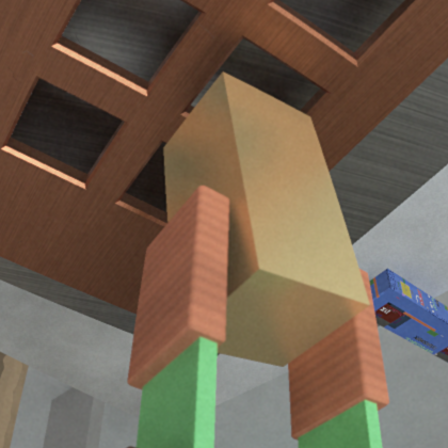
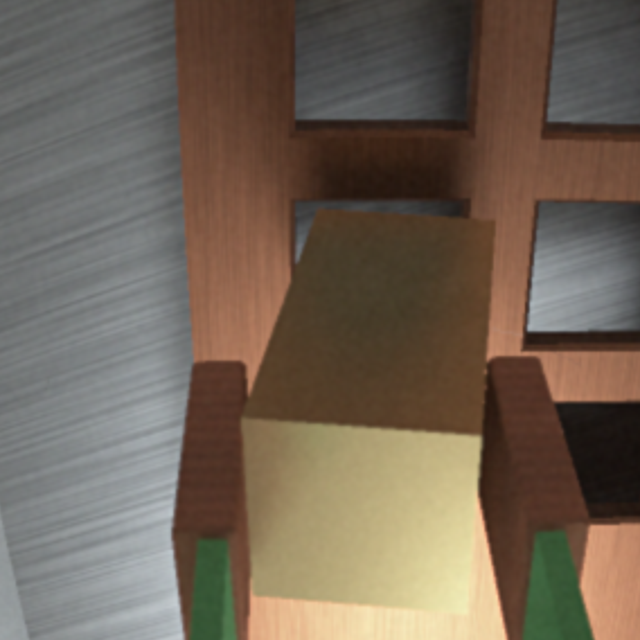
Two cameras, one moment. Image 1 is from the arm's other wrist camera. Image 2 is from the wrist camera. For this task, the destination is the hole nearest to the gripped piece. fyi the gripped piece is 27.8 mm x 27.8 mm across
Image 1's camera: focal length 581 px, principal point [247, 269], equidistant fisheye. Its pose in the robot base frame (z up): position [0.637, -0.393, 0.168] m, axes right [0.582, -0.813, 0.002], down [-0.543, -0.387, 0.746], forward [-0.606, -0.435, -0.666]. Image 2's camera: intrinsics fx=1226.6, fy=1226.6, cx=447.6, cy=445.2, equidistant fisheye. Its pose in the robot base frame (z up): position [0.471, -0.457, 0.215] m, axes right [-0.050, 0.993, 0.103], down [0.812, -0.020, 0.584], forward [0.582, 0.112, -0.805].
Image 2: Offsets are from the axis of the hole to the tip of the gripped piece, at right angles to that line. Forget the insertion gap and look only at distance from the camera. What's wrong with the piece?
Too close to the camera.
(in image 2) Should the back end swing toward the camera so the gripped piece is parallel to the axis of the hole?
No
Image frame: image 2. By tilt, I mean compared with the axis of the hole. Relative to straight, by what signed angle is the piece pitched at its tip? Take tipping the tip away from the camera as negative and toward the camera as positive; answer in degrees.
-2°
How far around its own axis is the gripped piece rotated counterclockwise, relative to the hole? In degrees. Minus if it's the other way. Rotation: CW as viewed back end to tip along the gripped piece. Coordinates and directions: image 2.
0
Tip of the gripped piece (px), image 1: [236, 131]
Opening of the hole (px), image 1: [255, 103]
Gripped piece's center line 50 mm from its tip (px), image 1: [266, 289]
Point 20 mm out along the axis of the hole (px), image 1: [256, 145]
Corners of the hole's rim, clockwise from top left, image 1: [243, 39], [326, 94], [265, 159], [185, 113]
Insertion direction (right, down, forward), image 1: [0.00, -0.75, 0.67]
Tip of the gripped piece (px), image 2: [403, 292]
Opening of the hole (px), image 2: [378, 278]
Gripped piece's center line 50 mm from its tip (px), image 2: [367, 479]
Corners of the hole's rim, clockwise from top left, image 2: [295, 204], [464, 203], [456, 347], [297, 350]
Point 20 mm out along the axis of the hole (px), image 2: [385, 338]
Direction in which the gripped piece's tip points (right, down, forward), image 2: [0.06, -0.58, 0.81]
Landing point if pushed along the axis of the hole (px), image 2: [398, 258]
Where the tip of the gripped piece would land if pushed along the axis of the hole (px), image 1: [237, 107]
